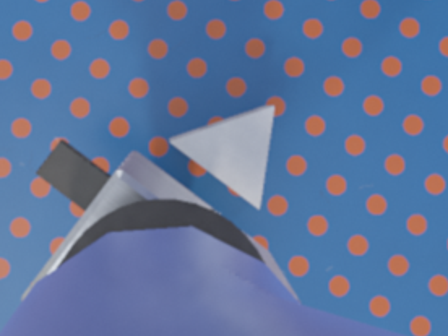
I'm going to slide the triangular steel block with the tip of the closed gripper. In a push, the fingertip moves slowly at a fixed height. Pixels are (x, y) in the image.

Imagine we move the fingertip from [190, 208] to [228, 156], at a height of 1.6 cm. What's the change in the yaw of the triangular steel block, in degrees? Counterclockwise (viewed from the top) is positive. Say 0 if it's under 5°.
0
